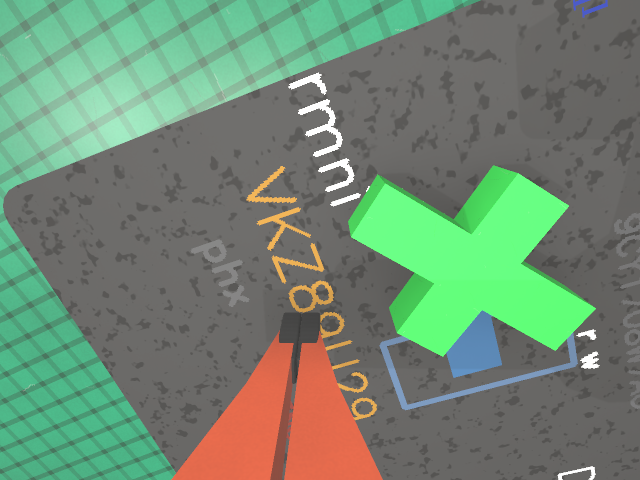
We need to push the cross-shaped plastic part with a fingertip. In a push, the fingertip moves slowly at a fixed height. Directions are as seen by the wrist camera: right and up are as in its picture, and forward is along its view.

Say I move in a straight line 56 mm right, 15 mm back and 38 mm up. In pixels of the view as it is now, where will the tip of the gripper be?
(461, 223)

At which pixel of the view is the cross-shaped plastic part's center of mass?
(467, 263)

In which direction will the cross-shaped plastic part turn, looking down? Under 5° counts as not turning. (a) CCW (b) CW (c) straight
b

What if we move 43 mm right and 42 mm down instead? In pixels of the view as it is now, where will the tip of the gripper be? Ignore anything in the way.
(413, 430)

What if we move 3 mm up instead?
(302, 315)

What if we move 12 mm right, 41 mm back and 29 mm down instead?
(337, 463)
